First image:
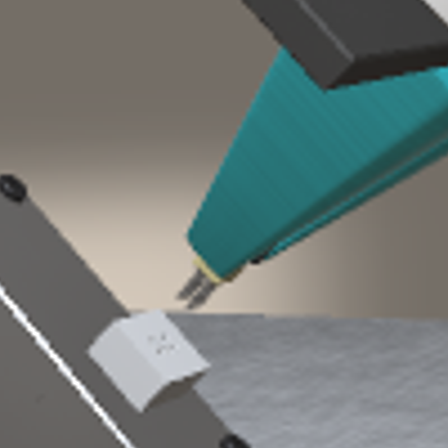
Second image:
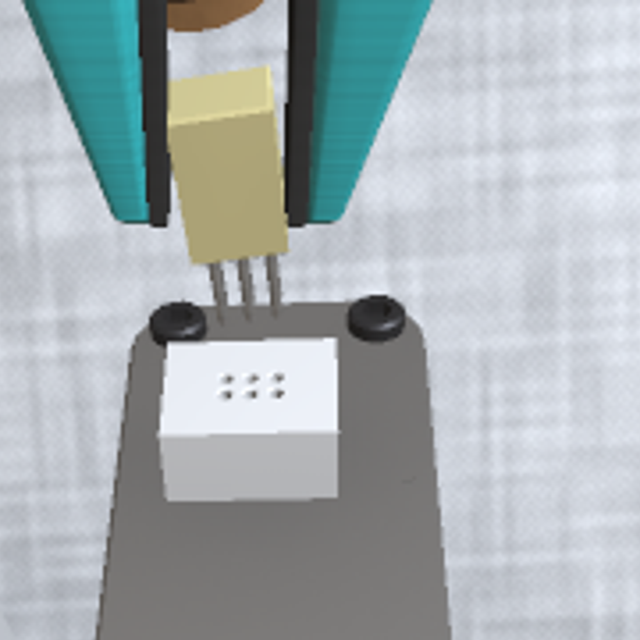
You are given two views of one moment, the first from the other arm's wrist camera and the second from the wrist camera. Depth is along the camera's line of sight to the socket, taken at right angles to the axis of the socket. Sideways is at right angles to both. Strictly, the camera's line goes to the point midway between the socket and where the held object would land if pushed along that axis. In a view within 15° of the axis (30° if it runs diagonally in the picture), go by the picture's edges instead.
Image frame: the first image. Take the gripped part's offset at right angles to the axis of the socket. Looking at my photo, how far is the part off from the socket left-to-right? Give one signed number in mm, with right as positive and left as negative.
-1.9 mm
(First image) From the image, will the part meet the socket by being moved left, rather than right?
No
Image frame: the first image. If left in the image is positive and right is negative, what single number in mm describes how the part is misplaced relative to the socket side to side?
+1.9 mm
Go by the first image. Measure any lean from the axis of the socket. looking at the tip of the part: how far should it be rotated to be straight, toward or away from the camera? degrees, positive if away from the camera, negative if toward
+6°
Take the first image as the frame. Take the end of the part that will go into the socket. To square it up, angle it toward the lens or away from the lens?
Away from the lens
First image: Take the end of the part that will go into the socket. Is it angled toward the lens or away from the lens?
Toward the lens
